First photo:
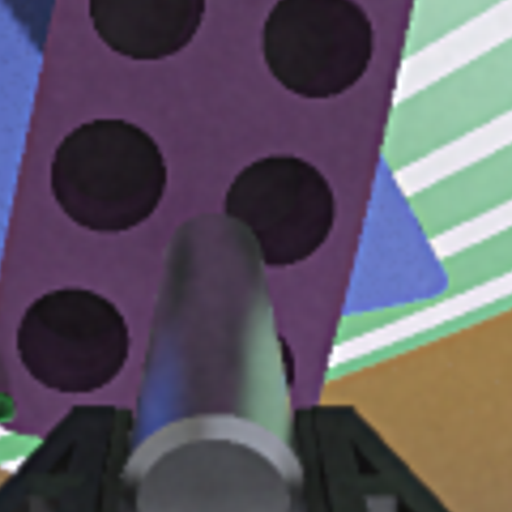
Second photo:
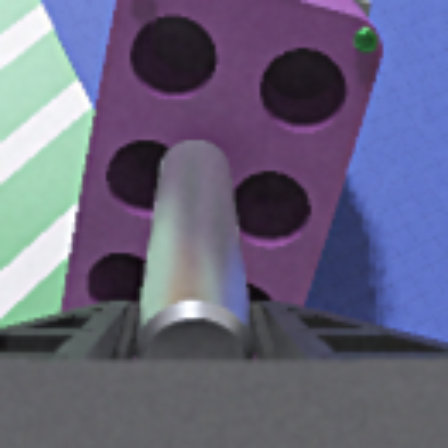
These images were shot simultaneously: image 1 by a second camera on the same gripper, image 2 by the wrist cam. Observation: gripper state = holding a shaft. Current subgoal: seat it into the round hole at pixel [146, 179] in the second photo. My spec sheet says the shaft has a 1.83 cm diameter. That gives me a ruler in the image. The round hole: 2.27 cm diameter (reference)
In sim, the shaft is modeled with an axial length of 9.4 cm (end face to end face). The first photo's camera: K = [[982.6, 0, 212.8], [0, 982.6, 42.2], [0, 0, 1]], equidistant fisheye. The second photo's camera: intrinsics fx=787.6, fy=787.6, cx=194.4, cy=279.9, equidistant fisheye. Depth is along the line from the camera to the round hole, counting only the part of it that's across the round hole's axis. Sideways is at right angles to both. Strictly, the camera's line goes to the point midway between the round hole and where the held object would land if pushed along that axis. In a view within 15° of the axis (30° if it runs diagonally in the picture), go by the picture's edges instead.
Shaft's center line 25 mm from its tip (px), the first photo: [213, 297]
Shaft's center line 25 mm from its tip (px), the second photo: [194, 204]
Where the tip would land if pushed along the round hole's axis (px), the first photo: [207, 244]
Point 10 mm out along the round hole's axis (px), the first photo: [288, 220]
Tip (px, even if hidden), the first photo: [213, 257]
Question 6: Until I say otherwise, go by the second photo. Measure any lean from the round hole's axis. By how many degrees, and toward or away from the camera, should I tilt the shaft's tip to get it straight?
4.1 degrees, toward the camera.
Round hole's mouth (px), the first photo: [279, 211]
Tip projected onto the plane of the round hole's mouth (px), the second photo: [199, 158]
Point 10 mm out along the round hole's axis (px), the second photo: [140, 191]
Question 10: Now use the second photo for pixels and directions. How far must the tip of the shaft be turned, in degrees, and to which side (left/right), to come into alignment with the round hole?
5.0 degrees, right
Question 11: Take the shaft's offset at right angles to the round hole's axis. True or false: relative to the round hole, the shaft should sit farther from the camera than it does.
True
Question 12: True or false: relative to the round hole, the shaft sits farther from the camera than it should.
False
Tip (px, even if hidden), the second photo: [194, 172]
